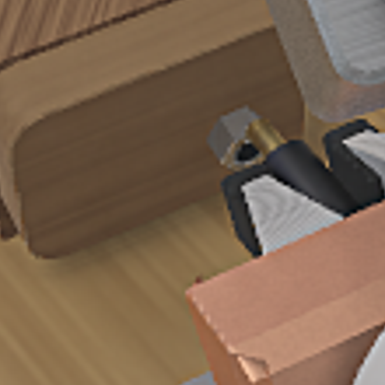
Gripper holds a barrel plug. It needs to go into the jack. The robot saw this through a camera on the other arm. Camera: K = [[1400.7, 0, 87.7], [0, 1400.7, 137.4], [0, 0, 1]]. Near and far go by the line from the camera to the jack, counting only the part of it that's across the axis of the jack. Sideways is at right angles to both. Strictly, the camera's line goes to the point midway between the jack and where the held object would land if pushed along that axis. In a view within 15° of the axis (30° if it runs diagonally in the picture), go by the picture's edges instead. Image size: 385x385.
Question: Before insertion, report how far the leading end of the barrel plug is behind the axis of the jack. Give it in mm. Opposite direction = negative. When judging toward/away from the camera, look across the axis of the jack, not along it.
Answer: -7.6
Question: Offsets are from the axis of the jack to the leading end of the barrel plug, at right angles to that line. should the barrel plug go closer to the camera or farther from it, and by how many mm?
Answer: farther from the camera, 7.6 mm
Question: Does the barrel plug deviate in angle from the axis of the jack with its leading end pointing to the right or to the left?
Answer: left
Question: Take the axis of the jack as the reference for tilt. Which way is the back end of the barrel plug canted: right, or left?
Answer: It's canted right.
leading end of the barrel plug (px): [254, 125]
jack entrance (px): [249, 152]
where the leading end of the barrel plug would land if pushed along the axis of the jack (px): [254, 124]
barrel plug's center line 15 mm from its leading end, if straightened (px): [290, 176]
